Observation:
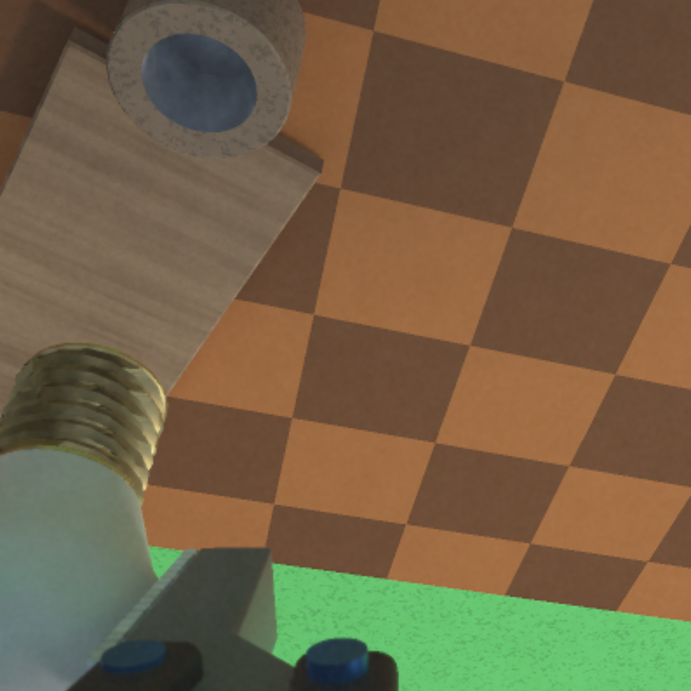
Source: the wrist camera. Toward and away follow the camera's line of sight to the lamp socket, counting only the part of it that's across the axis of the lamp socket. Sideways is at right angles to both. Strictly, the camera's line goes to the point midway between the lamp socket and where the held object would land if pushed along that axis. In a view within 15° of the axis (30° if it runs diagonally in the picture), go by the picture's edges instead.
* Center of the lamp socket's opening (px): (199, 84)
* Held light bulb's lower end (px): (94, 391)
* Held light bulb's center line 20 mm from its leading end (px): (50, 524)
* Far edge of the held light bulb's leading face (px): (80, 431)
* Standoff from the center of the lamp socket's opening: 66.9 mm
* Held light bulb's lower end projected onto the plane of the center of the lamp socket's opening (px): (199, 84)
